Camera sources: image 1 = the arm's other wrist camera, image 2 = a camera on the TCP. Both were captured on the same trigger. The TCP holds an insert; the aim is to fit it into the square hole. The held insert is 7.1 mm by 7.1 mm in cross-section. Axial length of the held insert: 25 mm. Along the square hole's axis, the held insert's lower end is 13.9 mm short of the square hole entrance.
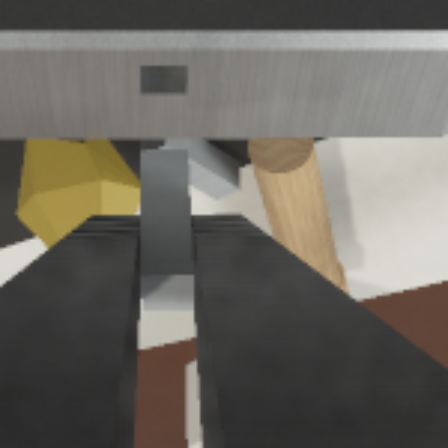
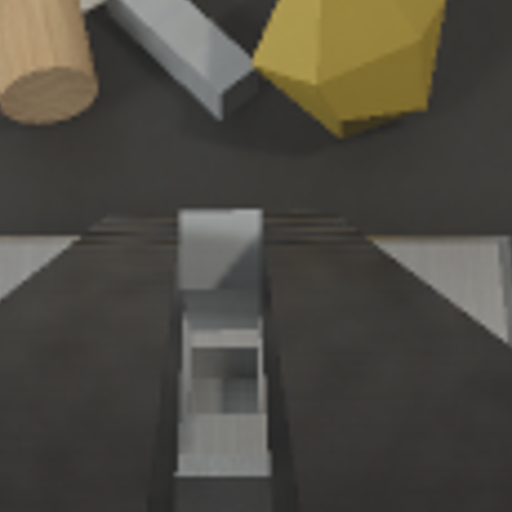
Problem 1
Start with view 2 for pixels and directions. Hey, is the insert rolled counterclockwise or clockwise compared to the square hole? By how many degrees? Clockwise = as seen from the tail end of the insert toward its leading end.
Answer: Counterclockwise, 1°
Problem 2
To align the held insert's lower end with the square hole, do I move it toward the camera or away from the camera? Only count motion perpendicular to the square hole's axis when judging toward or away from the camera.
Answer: Toward
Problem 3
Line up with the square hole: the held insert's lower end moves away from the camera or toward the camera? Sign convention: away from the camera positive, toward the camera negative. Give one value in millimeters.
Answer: -3
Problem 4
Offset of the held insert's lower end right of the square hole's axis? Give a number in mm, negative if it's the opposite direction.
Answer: 0
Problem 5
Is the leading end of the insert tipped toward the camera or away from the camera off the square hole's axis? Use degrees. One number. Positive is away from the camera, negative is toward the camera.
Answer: 16
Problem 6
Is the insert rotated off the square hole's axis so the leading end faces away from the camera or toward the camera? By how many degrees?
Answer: Away, 16°
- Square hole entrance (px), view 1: (163, 80)
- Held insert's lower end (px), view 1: (164, 167)
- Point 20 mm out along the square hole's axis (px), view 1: (164, 190)
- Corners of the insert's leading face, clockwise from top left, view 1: (141, 150), (188, 149), (187, 183), (142, 184)
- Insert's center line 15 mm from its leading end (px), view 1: (166, 238)
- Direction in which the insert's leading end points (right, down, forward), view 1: [-0.02, -0.60, 0.80]
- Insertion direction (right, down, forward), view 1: [-0.01, -0.80, 0.60]
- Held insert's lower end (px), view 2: (223, 295)
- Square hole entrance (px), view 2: (225, 380)
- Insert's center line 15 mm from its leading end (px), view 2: (222, 269)
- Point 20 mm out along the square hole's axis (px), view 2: (224, 301)
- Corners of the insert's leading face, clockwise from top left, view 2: (189, 262), (257, 261), (258, 330), (189, 330)
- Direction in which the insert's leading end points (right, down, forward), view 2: [0.00, 0.35, 0.94]
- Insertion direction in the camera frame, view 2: [-0.01, 0.59, 0.80]
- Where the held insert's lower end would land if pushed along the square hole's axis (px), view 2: (223, 350)
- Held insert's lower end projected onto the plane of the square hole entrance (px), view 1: (164, 93)
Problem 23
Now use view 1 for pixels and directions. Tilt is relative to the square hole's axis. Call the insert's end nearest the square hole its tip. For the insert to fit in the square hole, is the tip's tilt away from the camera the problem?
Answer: Yes
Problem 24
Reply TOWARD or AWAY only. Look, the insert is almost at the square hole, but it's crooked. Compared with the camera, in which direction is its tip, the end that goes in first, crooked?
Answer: AWAY
